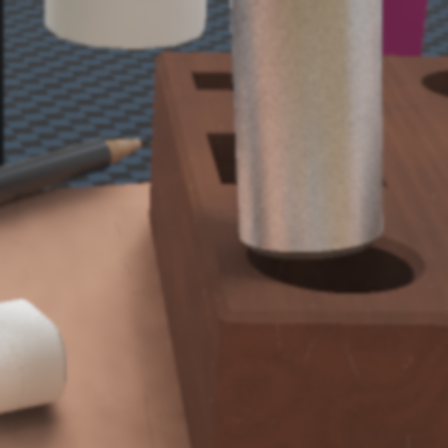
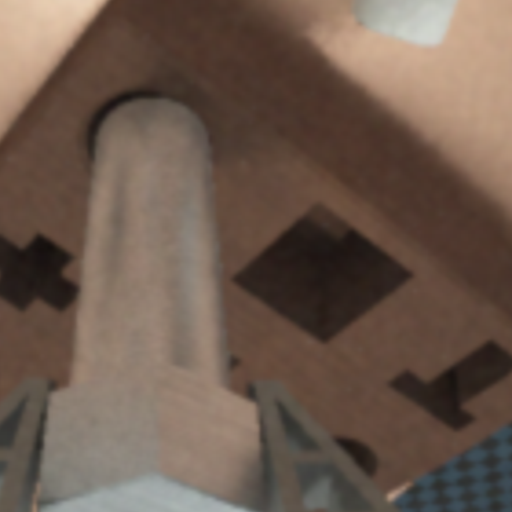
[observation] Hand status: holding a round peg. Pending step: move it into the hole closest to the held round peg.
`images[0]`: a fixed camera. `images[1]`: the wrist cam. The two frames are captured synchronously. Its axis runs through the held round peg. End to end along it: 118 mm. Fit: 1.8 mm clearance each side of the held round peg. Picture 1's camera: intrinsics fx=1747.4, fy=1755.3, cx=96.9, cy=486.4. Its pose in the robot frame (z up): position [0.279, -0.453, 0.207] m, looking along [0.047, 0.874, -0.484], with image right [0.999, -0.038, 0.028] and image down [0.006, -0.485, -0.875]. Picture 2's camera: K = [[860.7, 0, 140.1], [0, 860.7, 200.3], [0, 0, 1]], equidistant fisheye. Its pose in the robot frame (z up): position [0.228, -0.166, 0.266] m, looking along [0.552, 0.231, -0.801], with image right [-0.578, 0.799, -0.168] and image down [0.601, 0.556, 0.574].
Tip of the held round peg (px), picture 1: [311, 242]
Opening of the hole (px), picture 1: [335, 259]
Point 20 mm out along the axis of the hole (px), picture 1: [345, 164]
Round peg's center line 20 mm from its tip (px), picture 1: [308, 143]
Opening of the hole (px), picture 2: [144, 149]
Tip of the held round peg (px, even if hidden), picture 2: [152, 143]
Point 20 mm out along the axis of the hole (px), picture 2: [130, 192]
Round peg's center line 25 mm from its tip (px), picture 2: [152, 199]
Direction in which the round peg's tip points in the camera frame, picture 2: [0.02, -0.58, 0.82]
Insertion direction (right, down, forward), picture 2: [0.17, -0.57, 0.80]
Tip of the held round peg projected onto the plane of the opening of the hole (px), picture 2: [155, 135]
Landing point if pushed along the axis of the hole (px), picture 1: [309, 259]
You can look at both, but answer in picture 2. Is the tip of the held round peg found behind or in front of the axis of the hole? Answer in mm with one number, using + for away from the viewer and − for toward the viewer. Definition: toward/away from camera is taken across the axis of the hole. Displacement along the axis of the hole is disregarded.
-5.2
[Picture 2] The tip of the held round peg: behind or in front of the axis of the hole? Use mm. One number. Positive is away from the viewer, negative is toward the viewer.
-5.2
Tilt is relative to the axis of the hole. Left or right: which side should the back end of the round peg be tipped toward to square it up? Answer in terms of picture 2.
Left
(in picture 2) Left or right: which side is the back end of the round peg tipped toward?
Right
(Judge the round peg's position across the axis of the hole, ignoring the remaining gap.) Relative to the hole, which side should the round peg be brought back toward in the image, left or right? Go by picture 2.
Left
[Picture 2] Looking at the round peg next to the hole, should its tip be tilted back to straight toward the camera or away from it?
Its tip should be tilted back toward the camera.
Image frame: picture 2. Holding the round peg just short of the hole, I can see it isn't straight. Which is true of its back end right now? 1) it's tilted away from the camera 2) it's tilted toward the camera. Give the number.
2
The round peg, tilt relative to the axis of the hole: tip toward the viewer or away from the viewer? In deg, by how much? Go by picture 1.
6 degrees toward
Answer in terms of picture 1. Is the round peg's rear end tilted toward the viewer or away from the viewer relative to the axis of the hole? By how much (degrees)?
6 degrees away
